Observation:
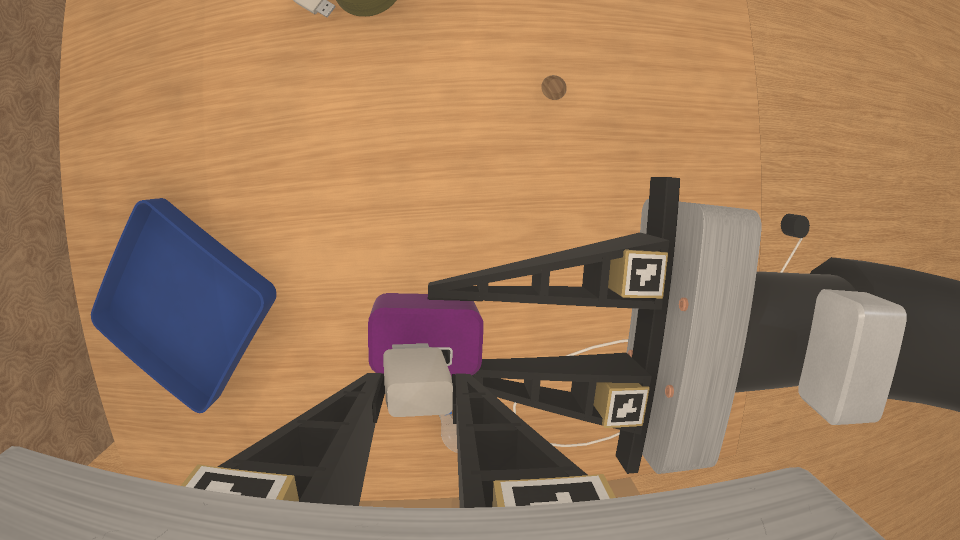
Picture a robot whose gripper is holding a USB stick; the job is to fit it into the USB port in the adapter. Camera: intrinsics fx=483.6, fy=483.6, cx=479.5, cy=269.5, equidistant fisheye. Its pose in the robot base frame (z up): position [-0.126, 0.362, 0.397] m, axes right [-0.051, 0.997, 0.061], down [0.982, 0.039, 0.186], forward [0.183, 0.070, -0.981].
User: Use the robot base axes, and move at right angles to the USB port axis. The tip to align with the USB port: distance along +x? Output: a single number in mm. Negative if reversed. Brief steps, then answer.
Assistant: Move right ≈ 7.1 mm, along [-0.05, 1.00, -0.07]
Move to the far side ≈ 3.5 mm, along [1.00, 0.05, 0.01]
x: 7.1 × -0.05 + 3.5 × 1.0 = 3.1 mm
=> 3.1

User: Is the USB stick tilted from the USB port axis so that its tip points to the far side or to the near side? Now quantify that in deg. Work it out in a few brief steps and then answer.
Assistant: Tip at (410, 350)
30 mm back along its center line: (418, 387)
If it were straight, that would be at (409, 386)
The difference has a component of 1.6 px to the far side
At about 3.28 px/mm, that's 1.6 / 3.28 = 0.5 mm
Its tail end leans asin(0.5 / 30) = 1° that way, so its tip points to the near side
=> Near side, 1°

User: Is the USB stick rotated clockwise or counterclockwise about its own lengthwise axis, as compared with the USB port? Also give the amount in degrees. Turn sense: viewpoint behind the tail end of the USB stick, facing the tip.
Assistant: Counterclockwise, 2°

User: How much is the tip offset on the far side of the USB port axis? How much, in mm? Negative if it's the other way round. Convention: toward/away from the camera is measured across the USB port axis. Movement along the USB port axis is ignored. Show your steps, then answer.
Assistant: Tip at (410, 350), USB port at (431, 356)
Gap along the axis ≈ 2.6 mm
Pushed straight in, it lands at (410, 347)
Its miss has a component of 9.6 px to the near side
Scale that way ≈ 2.75 px/mm
Offset = 9.6 / 2.75 = 3.5 mm
=> -3.5

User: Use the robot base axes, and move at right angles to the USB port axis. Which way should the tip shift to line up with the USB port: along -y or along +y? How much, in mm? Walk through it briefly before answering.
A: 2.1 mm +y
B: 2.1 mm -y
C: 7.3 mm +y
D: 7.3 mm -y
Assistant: Move right ≈ 7.1 mm, along [-0.05, 1.00, -0.07]
Move to the far side ≈ 3.5 mm, along [1.00, 0.05, 0.01]
y: 7.1 × 1.0 + 3.5 × 0.05 = 7.3 mm
=> C

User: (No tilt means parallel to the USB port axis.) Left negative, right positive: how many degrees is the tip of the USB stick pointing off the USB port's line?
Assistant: -5°

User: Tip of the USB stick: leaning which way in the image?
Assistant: Left

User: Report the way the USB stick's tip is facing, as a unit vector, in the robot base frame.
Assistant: [0.00, -0.15, -0.99]

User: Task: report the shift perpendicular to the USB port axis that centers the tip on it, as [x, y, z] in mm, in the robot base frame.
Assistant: [3.2, 7.3, -0.5]

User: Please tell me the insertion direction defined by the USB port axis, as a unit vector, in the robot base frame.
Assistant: [0.01, -0.07, -1.00]
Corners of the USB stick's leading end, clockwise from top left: (392, 344), (428, 342), (428, 355), (392, 356)
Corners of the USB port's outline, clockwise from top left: (412, 348), (450, 349), (449, 363), (412, 363)
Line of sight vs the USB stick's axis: 21°
